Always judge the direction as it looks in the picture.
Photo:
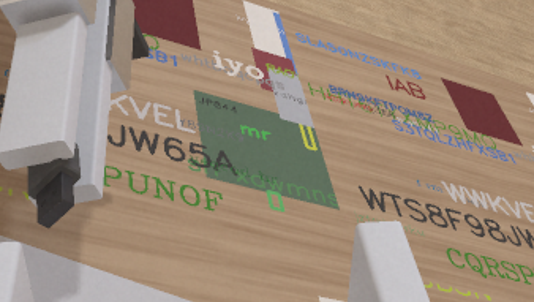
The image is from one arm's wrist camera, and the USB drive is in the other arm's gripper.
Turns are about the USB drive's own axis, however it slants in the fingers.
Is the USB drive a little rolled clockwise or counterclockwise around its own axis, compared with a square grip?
Counterclockwise
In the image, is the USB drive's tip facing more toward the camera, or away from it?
Toward
